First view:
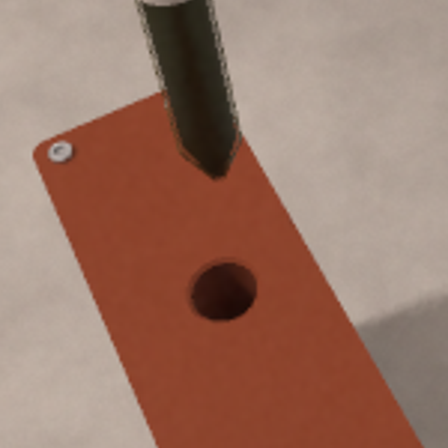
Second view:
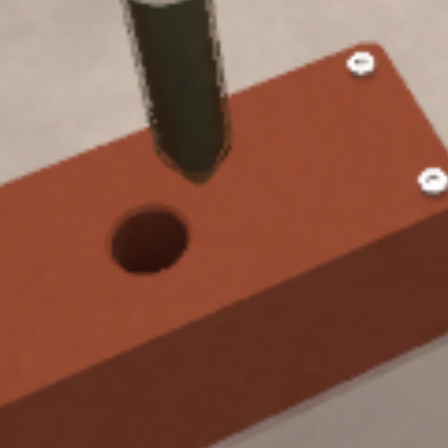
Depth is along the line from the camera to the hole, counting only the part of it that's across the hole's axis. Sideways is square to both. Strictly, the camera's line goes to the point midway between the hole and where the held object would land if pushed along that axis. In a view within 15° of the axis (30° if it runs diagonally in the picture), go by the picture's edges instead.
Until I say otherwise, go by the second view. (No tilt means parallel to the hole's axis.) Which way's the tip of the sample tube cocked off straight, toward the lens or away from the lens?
Away

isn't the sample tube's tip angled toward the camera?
no

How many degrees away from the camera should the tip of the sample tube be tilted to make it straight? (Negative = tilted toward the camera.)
-3°

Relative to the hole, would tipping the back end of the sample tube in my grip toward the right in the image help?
No

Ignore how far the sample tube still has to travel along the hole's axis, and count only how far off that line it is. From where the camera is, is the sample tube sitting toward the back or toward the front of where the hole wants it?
front

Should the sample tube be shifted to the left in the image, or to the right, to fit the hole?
It should be shifted to the left.
